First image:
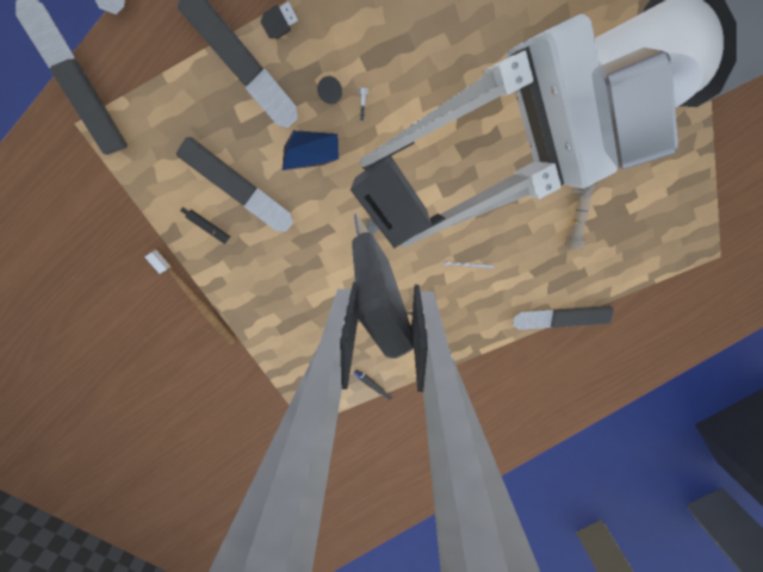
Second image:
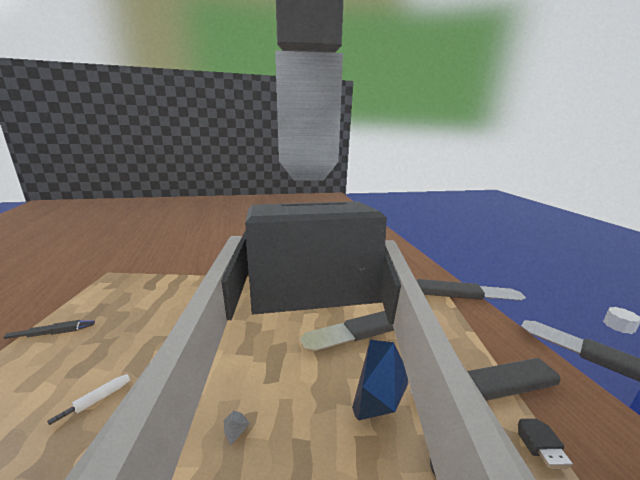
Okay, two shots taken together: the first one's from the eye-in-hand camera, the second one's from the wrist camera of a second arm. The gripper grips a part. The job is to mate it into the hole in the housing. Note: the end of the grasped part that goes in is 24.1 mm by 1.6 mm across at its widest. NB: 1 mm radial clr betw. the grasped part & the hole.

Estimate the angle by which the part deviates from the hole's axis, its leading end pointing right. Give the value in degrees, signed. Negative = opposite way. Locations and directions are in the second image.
-1

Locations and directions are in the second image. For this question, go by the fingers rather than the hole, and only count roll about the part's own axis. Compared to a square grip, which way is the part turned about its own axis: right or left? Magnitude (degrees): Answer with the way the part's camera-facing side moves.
32 deg right

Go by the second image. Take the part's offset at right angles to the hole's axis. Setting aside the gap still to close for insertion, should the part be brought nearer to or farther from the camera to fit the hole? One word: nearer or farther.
nearer

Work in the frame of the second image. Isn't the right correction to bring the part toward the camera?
Yes

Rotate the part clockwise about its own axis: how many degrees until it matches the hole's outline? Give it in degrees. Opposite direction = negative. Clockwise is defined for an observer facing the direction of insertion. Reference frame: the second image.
-5

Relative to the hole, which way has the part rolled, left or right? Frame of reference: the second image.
Left

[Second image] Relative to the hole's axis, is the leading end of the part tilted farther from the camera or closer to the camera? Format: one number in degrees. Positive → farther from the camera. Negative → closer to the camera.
9

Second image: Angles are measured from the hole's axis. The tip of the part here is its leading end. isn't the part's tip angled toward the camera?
no

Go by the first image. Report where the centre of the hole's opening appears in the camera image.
[378, 212]

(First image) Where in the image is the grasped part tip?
[365, 227]

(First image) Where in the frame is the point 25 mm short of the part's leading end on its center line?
[367, 240]

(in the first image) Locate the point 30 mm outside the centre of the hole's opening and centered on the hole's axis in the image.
[376, 230]

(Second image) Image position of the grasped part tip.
[308, 180]

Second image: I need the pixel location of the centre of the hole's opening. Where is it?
[315, 204]

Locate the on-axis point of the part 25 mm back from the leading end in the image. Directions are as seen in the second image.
[309, 116]

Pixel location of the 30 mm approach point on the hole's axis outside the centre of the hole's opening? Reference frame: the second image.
[314, 123]

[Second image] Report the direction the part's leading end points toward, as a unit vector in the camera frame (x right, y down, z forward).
[-0.02, 0.91, 0.41]

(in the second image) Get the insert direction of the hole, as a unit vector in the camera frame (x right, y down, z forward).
[0.00, 0.96, 0.26]

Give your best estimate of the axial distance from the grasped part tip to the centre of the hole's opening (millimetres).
8.5

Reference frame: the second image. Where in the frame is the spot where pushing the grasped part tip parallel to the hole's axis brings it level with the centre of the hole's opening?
[309, 200]

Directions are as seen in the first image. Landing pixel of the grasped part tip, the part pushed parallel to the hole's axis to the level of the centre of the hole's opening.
[366, 223]

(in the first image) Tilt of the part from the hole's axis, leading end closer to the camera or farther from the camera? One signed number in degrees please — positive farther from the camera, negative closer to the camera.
6
